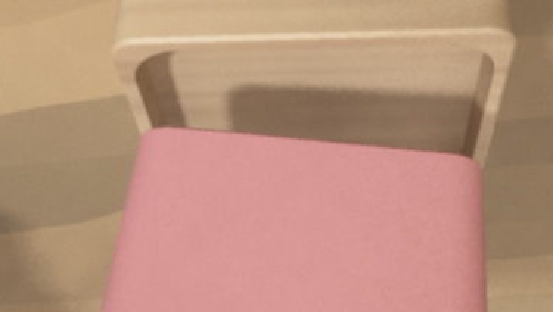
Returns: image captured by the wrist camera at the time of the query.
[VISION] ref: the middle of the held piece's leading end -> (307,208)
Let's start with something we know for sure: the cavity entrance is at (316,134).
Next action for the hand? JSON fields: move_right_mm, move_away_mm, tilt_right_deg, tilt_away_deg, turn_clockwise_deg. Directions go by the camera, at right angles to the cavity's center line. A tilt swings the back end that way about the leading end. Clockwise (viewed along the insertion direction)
{"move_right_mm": 1.1, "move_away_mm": 0.1, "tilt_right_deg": 6, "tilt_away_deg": 0, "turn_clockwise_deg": -3}
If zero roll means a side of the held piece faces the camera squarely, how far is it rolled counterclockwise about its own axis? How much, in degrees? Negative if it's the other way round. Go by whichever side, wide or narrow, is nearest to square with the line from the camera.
1
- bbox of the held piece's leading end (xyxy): [135, 120, 489, 276]
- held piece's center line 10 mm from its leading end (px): (298,302)
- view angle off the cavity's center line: 62 degrees
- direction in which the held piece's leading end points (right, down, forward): [0.10, -0.78, 0.62]
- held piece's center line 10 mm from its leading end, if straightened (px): (308,302)
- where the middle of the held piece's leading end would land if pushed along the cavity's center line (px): (306,134)
